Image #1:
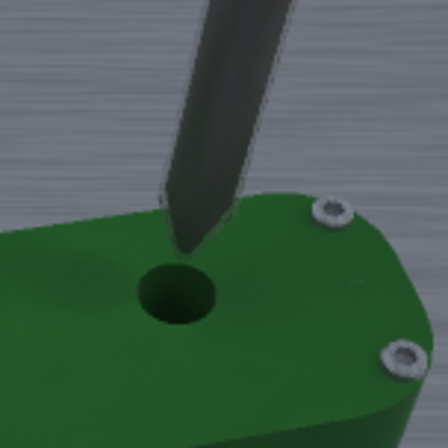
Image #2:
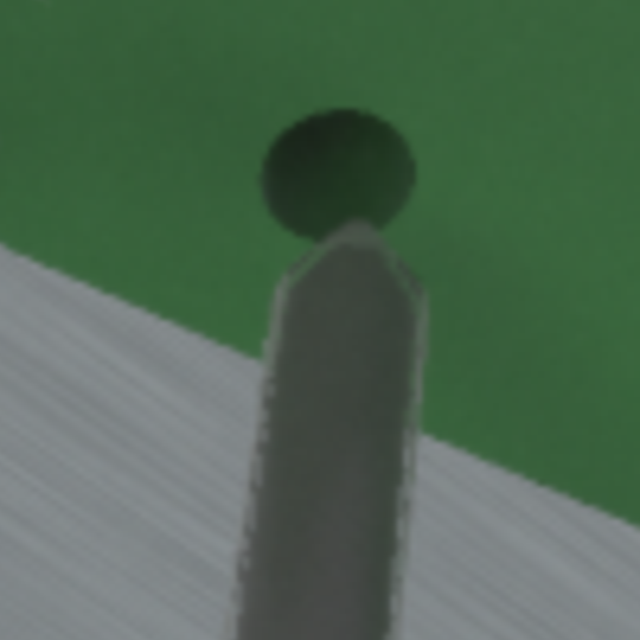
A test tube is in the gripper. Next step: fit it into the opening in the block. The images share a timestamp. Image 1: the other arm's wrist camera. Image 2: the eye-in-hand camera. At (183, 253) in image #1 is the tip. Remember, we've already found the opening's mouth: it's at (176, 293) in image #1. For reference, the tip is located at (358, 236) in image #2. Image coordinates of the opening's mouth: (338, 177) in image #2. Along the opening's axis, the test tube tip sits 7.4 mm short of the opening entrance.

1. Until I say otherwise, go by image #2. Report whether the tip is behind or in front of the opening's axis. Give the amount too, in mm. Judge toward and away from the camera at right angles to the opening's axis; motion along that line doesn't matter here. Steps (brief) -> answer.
Image #2: tip at (358, 236), opening at (338, 177)
Image #1: tip at (183, 253), opening at (176, 293)
Let g be the gap along the axis, d the offset away from image #2's camera, and s the offset to the right in image #2
s ≈ 0.5 mm
In image #2 it looks 3.5 mm out along the axis: 0.52 g + 0.85 d = 3.5
In image #1 it looks 0.2 mm across the axis (right is positive): -0.88 d - 0.48 s = 0.2
Solving: g = 7.5 mm, d = -0.5 mm
=> 0.5 mm in front
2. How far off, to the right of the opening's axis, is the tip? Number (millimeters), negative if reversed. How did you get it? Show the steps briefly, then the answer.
Tip at (358, 236), opening at (338, 177)
Gap along the axis ≈ 7.4 mm
Pushed straight in, it lands at (345, 168)
Its miss has a component of 8.5 px to the right
Scale that way ≈ 17.28 px/mm
Offset = 8.5 / 17.28 = 0.5 mm
=> 0.5
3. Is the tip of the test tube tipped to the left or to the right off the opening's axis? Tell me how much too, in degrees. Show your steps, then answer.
Tip at (358, 236)
30 mm back along its center line: (321, 561)
If it were straight, that would be at (421, 563)
The difference has a component of 98.3 px to the left
At about 20.66 px/mm, that's 98.3 / 20.66 = 4.8 mm
Its rear end leans asin(4.8 / 30) = 9° that way, so its tip points to the right
=> 9° right
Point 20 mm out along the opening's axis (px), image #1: (192, 164)
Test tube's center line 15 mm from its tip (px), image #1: (212, 141)
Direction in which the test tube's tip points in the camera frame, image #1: [-0.14, 0.72, 0.68]
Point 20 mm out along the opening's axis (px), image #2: (375, 371)
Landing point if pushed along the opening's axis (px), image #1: (178, 298)
